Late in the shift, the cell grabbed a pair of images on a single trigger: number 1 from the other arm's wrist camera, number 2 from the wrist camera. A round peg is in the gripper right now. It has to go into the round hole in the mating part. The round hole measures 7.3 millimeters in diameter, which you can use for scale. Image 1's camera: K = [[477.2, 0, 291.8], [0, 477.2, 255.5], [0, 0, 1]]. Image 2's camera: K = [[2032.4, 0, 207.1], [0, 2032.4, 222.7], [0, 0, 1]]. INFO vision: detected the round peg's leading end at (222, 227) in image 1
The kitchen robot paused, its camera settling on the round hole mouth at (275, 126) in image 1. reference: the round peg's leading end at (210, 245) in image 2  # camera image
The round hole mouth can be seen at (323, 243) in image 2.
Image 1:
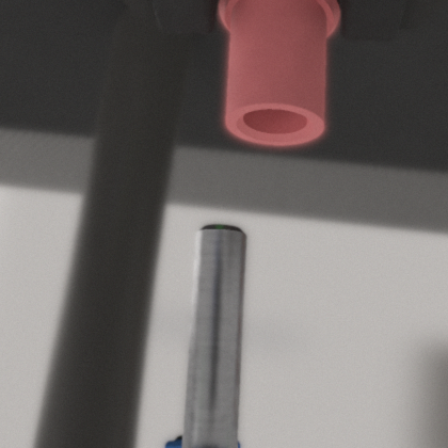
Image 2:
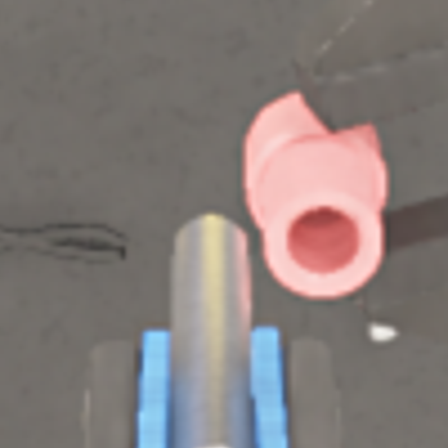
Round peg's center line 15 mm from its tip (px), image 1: (215, 344)
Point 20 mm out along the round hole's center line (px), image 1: (267, 303)
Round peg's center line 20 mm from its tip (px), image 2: (211, 345)
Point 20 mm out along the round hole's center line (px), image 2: (336, 338)
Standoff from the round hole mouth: 9.8 mm
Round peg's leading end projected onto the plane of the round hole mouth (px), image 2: (209, 202)
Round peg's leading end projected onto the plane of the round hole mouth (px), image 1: (226, 156)

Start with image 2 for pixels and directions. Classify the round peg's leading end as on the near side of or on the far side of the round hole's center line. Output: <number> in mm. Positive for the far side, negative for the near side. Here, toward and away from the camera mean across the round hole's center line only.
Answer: -5.2

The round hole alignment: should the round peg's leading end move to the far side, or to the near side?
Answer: Far side

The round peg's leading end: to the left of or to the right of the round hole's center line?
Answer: Left

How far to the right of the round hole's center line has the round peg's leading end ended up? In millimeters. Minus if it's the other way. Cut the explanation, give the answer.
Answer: -10.7

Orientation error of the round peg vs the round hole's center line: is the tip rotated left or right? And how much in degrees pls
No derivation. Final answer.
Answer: 0°
